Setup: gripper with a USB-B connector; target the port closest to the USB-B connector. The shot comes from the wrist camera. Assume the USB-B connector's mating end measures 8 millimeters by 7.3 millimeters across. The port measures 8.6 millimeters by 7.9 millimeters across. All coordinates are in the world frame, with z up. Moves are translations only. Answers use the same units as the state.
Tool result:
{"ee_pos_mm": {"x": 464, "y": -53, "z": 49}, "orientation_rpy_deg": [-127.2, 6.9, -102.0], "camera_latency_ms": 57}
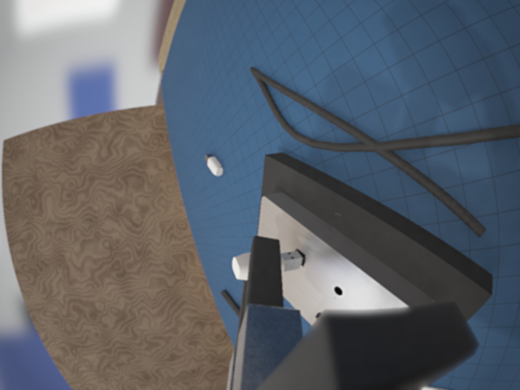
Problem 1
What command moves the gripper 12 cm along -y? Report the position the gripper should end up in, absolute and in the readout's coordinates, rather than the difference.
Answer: {"x": 464, "y": -173, "z": 49}
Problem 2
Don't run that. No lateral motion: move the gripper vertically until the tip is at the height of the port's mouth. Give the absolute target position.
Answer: {"x": 464, "y": -53, "z": 47}
